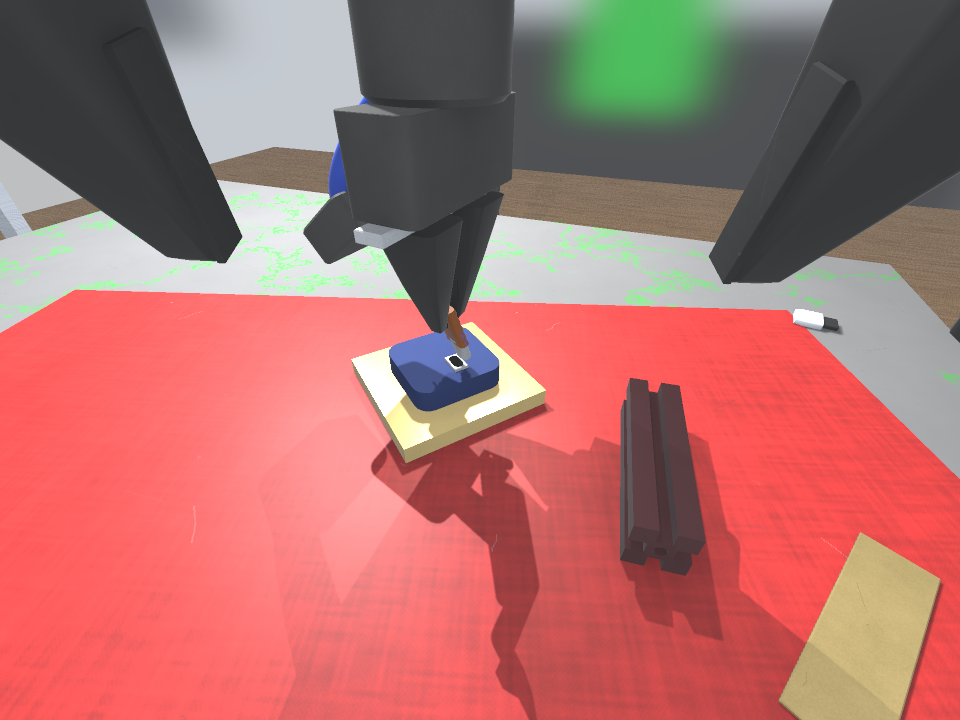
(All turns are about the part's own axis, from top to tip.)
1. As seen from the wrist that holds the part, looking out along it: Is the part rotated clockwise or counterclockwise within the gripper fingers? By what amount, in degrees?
clockwise, 29°
